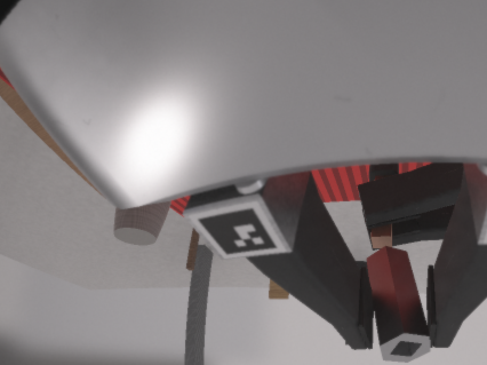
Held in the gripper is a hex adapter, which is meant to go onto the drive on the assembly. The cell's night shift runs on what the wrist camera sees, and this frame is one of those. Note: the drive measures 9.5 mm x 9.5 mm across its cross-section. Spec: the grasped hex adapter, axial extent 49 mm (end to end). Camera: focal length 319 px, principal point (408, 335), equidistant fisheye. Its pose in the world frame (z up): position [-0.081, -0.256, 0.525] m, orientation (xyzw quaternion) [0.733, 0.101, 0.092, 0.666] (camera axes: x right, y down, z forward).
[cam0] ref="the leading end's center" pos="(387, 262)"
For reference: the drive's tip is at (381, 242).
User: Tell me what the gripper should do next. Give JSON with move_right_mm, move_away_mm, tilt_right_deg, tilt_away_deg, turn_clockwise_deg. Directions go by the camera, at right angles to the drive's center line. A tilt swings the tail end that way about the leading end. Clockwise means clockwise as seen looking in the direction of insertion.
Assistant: {"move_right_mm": -3.2, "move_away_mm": -4.9, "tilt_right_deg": -8, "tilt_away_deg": 14, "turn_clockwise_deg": -30}

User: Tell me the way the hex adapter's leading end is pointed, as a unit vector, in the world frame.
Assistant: [-0.05, -0.49, -0.87]

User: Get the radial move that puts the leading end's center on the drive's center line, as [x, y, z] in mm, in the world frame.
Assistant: [-4.0, 4.1, -1.3]

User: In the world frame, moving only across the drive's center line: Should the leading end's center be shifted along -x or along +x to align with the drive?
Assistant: -x

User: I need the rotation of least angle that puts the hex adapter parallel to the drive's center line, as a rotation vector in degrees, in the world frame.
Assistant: [15, -5, 2]

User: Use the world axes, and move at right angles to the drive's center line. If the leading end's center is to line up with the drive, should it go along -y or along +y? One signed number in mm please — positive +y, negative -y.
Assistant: 4

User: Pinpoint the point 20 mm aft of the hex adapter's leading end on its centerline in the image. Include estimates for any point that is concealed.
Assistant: (394, 293)

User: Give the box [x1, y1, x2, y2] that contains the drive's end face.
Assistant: [370, 236, 392, 248]

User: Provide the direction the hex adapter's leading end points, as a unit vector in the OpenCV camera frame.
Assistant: [-0.18, -0.82, 0.54]

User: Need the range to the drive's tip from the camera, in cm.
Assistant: 15.6 cm

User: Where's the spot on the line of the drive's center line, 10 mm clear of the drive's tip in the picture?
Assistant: (381, 259)

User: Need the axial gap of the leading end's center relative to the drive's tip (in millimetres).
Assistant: 8

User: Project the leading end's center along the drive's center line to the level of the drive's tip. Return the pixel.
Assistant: (388, 248)

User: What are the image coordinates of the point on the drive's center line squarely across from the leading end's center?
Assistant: (381, 256)
